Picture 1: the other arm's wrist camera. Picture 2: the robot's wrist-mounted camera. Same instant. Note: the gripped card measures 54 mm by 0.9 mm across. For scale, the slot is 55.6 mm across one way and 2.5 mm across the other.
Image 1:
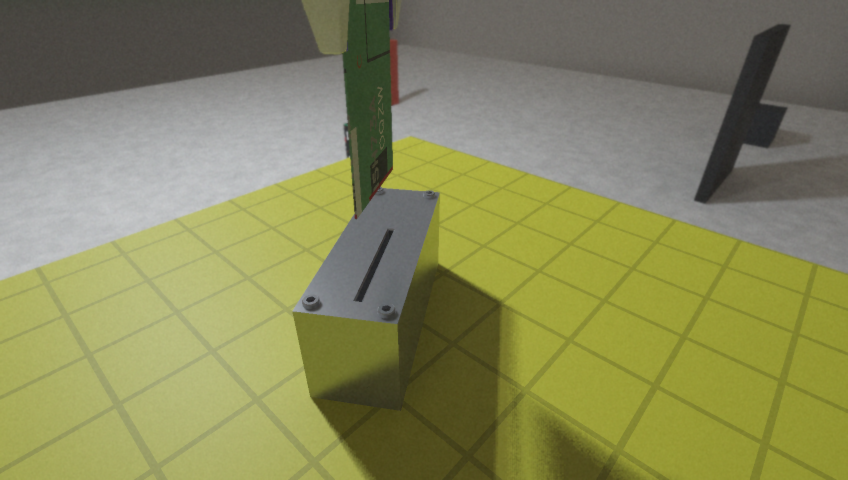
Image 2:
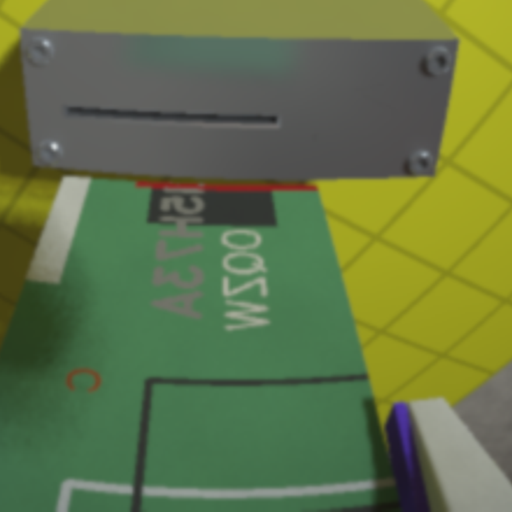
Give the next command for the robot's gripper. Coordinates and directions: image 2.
Swing the gripped card's tail end 2.8° left, pivoting on its tip. Move the gripped card 8 mm left and 2 mm away from the camera. Then push it straight in.
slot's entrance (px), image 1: (376, 260)
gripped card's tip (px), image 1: (376, 191)
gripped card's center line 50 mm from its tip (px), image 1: (370, 66)
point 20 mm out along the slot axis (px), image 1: (374, 221)
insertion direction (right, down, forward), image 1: [0.00, 0.85, 0.53]
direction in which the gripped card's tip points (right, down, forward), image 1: [-0.01, 0.87, 0.49]
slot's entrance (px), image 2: (169, 118)
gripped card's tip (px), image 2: (190, 185)
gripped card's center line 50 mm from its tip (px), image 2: (181, 371)
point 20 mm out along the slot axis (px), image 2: (159, 159)
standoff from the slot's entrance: 30 mm
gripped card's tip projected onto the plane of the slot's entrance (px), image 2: (199, 117)
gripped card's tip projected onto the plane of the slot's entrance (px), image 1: (380, 251)
